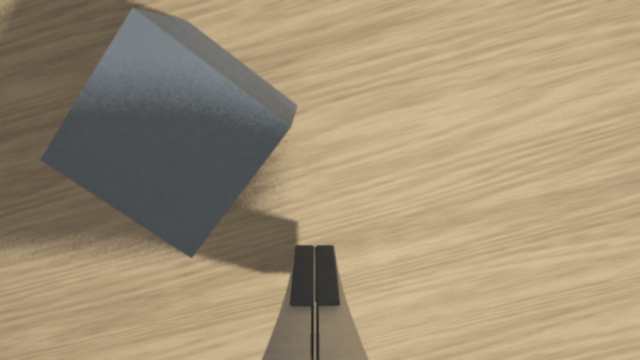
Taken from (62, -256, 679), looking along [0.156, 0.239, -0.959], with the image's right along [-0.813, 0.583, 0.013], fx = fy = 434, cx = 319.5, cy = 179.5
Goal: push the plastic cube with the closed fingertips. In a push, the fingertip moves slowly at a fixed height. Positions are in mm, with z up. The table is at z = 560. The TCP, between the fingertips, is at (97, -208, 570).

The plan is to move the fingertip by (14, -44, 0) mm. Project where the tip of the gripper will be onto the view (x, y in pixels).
(174, 178)

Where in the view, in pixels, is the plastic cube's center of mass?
(189, 128)

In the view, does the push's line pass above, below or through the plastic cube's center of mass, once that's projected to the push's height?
Below it

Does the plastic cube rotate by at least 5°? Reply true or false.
true

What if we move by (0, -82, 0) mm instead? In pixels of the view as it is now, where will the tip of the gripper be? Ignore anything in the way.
(110, 19)
